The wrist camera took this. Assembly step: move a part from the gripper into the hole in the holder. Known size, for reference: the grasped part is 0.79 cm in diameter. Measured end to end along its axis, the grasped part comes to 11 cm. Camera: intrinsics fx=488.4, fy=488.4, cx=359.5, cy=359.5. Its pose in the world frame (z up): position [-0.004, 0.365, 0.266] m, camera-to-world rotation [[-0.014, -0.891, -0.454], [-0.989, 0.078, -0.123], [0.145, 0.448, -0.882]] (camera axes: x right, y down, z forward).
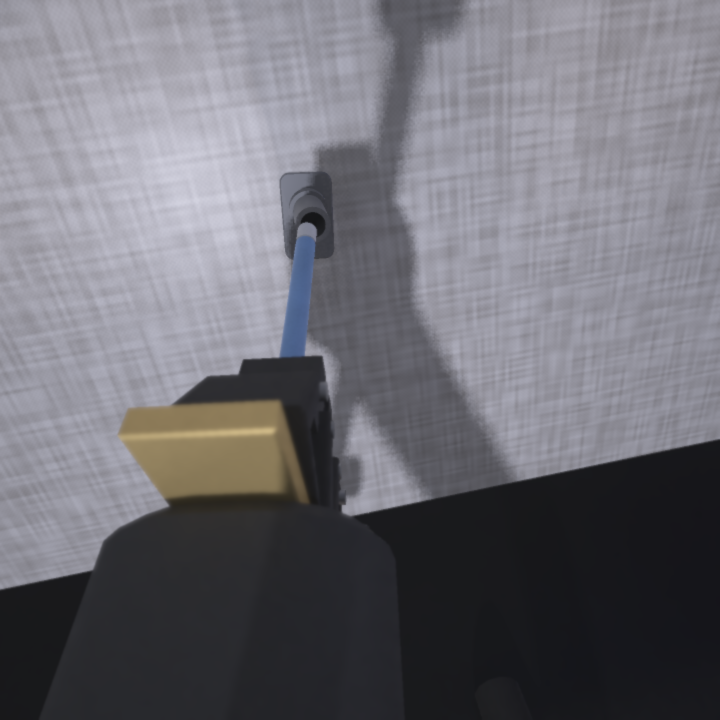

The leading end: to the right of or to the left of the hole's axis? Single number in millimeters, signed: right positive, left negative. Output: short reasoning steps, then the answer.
Leading end at (307, 229), hole at (313, 225)
Gap along the axis ≈ 10.4 mm
Pushed straight in, it lands at (306, 224)
Its miss has a component of 6.8 px left
Scale that way ≈ 2.27 px/mm
Offset = 6.8 / 2.27 = 3.0 mm
Final answer: -3.0
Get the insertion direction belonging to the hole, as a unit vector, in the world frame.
[0.00, 0.00, -1.00]
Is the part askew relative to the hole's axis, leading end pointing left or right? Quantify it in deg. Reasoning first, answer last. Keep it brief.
Leading end at (307, 229)
50 mm back along its center line: (298, 306)
If it were straight, that would be at (314, 261)
The difference has a component of 18.8 px left
At about 2.94 px/mm, that's 18.8 / 2.94 = 6.4 mm
Its rear end leans asin(6.4 / 50) = 7° that way, so its leading end points right
Final answer: 7° right
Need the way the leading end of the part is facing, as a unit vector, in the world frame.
[0.33, -0.13, -0.93]
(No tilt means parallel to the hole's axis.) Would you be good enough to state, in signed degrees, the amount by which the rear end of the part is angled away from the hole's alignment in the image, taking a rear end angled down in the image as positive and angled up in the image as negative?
+20°
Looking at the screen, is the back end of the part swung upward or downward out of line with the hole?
downward
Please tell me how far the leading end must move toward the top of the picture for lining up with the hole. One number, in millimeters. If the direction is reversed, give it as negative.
-0.3
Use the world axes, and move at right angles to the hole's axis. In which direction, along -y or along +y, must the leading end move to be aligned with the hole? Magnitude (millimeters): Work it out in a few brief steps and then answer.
Move right ≈ 3.0 mm, along [-0.01, -1.00, 0.00]
Move toward the bottom of the picture ≈ 0.3 mm, along [-1.00, 0.01, 0.00]
y: 3.0 × -1.0 + 0.3 × 0.01 = -3.0 mm
Final answer: 3.0 mm -y
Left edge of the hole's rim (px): (300, 225)
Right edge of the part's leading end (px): (314, 230)
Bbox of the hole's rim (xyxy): [300, 212, 325, 237]
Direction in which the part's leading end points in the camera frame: [-0.01, -0.73, 0.69]
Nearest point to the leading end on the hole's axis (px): (314, 230)
